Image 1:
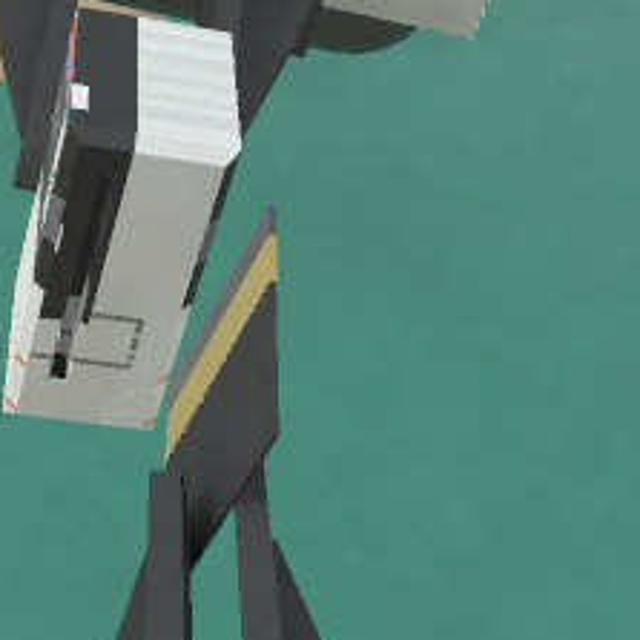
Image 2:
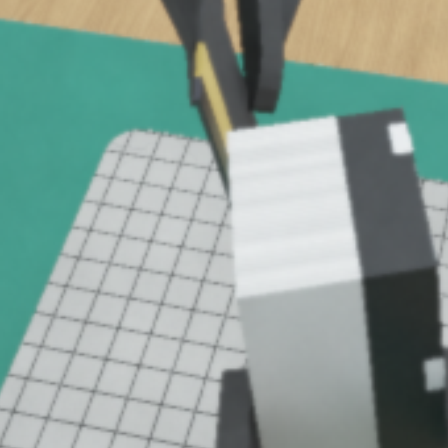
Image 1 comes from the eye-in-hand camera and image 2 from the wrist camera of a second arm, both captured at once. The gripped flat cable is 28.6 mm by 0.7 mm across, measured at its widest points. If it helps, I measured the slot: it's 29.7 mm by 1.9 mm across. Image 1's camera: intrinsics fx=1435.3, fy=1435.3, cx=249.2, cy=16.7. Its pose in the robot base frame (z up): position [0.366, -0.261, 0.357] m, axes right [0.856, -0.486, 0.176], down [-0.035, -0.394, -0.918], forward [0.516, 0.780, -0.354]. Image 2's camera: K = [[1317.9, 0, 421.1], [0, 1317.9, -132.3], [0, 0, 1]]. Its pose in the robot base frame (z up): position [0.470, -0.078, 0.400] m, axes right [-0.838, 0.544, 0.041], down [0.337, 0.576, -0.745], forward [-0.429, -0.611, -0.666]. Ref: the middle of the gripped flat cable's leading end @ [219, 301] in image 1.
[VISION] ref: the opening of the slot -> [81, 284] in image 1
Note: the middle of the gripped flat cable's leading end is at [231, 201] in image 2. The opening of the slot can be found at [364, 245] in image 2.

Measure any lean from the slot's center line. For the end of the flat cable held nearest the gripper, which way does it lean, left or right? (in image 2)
right
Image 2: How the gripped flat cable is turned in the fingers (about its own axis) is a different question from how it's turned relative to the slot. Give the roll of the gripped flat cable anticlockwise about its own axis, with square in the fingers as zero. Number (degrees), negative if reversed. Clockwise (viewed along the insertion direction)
-25
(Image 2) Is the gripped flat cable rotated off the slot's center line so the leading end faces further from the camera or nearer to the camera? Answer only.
Nearer
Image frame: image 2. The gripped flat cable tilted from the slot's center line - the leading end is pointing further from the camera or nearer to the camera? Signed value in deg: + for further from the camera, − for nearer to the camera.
-3
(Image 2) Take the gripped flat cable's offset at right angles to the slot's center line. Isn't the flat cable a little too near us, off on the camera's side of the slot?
Yes
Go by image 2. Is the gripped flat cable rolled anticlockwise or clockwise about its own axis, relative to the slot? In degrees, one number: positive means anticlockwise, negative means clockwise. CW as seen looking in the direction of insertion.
-7
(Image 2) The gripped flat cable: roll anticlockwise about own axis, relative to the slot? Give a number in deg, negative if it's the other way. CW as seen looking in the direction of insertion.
-7
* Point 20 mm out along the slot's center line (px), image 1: [73, 433]
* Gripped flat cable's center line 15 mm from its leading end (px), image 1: [217, 418]
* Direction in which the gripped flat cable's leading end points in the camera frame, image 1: [0.00, -0.58, 0.81]
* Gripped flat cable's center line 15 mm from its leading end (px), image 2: [233, 115]
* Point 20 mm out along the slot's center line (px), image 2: [344, 123]
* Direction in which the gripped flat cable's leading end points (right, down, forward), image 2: [0.11, 0.46, -0.88]
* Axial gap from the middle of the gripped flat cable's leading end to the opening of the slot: 5 mm
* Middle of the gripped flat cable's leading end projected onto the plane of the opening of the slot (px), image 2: [233, 233]
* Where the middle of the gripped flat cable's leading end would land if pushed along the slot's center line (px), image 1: [217, 269]
